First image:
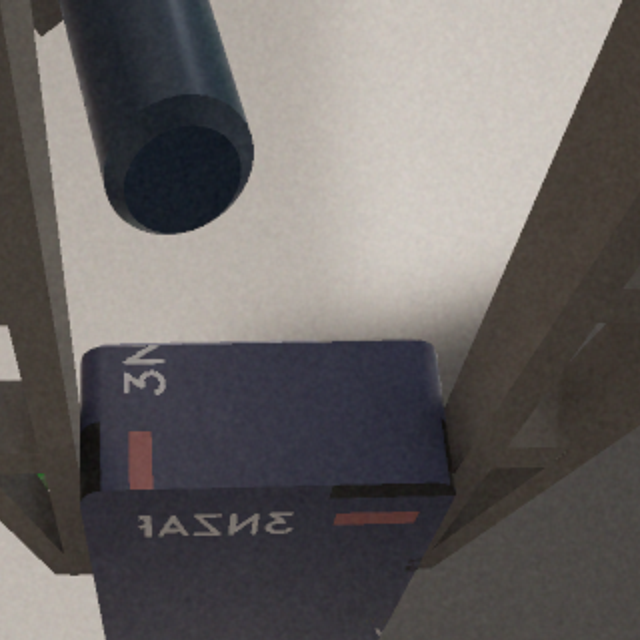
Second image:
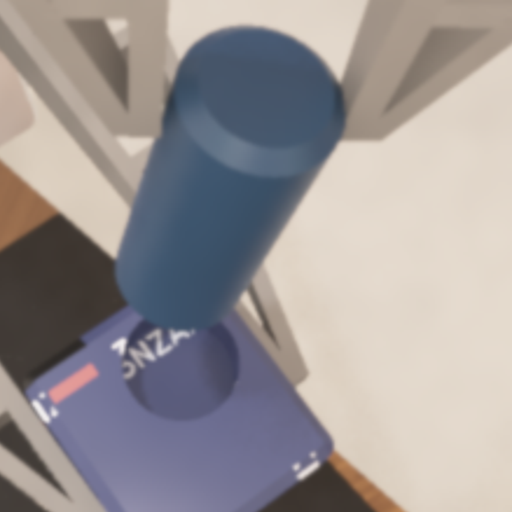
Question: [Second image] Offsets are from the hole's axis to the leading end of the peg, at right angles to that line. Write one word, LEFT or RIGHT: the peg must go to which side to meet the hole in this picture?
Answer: RIGHT
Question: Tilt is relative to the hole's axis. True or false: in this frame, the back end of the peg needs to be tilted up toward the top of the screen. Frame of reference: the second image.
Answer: False
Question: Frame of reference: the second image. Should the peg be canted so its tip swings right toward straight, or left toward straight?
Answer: Right
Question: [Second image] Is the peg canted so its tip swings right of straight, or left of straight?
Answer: Left
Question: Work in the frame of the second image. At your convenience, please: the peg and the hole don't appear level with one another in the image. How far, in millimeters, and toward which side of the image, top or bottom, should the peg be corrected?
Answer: Toward the bottom, 6 mm
